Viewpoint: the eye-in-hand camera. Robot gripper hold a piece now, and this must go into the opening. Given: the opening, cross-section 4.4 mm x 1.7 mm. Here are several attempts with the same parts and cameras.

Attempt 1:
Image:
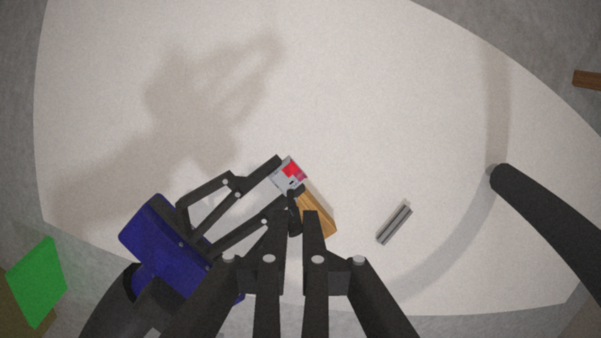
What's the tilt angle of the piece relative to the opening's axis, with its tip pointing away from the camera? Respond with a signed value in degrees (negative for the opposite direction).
3
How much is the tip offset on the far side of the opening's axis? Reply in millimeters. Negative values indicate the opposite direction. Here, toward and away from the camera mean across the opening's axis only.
1
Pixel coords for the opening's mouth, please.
(291, 182)
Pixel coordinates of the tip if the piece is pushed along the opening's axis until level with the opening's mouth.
(288, 184)
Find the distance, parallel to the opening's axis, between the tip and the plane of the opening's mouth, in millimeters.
Hard to tell at this size: about 4 to 27 mm. A closer look would help.

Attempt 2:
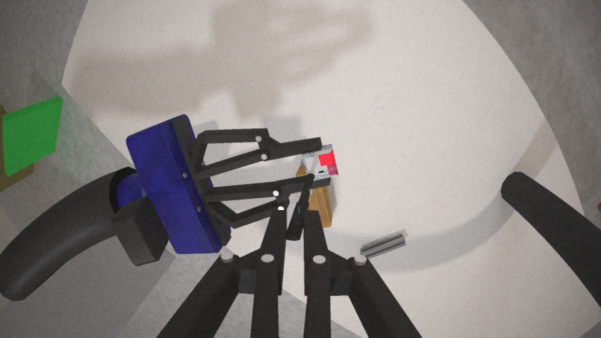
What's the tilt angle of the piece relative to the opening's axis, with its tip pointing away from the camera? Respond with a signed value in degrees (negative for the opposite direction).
-1
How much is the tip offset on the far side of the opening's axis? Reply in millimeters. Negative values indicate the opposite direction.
-2
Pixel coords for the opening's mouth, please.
(321, 171)
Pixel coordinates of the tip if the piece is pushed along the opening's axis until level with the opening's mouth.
(312, 169)
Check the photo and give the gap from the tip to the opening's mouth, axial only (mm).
0

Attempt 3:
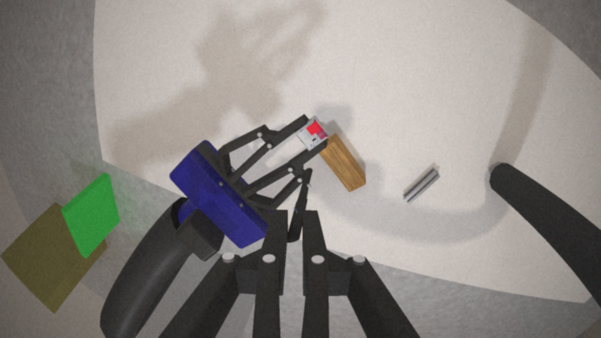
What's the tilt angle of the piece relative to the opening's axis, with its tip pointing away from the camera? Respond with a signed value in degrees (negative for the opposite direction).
-1
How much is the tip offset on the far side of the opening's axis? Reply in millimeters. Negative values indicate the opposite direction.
0
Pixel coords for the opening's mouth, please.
(314, 139)
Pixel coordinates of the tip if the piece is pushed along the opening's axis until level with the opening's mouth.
(315, 140)
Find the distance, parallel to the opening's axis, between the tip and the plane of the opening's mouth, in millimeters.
Hard to tell at this size: about 52 to 78 mm. A closer look would help.

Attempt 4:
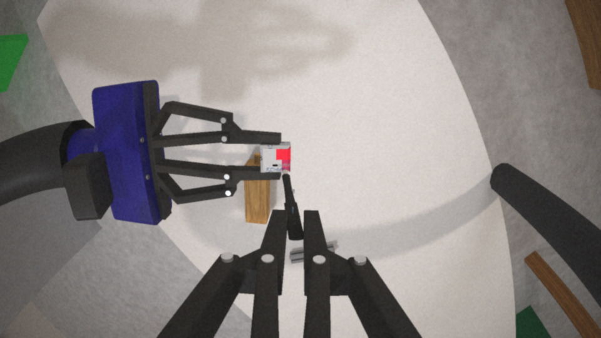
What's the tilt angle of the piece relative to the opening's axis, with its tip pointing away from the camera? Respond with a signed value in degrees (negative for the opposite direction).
-2
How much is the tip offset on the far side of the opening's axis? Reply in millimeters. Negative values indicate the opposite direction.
1
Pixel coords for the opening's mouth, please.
(275, 165)
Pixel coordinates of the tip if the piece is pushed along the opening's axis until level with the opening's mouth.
(284, 166)
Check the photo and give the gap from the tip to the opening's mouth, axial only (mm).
9

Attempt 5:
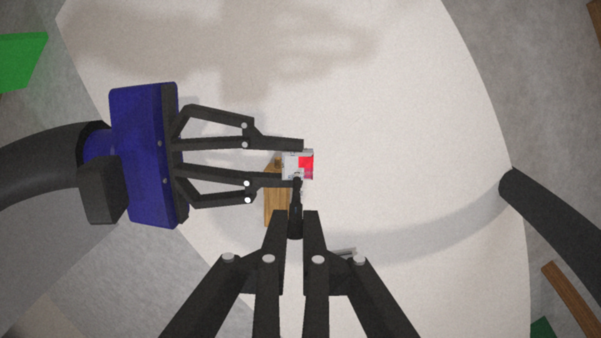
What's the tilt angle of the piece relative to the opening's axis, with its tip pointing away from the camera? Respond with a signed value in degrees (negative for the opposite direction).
0
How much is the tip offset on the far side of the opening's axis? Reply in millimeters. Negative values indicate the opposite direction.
0
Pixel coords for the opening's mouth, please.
(297, 173)
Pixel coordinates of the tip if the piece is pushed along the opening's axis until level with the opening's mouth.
(297, 173)
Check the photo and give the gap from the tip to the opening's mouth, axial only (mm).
0
